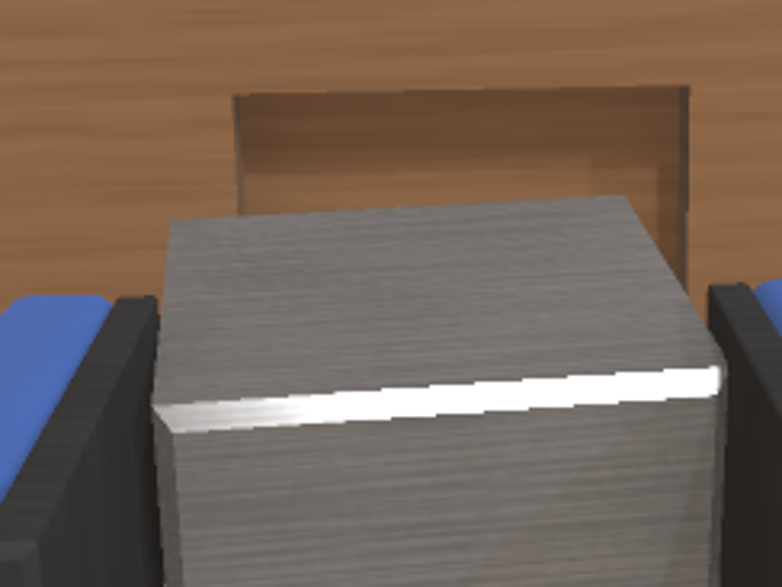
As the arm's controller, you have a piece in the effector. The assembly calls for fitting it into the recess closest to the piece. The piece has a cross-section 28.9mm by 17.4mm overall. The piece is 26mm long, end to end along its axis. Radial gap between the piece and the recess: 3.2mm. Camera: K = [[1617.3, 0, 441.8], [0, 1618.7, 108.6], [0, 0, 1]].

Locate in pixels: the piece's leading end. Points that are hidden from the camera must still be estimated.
(401, 324)
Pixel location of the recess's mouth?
(463, 237)
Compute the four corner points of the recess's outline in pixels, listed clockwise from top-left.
(232, 94), (690, 84), (685, 375), (245, 385)
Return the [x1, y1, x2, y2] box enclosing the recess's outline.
[232, 84, 690, 385]
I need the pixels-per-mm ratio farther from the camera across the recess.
12.2
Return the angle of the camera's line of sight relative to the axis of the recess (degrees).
17
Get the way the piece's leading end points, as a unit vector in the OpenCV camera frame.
[-0.12, -0.31, 0.94]
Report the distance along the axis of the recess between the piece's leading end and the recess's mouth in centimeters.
2.1 cm
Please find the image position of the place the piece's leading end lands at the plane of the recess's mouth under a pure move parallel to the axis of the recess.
(405, 232)
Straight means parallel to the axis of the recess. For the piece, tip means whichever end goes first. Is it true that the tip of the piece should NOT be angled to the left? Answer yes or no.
yes
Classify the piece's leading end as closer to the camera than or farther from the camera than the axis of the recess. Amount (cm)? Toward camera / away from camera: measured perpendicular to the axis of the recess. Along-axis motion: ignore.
0.1 cm closer
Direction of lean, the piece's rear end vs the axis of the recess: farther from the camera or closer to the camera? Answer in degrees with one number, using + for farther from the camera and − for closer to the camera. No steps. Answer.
6
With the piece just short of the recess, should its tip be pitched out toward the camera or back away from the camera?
Back away from the camera
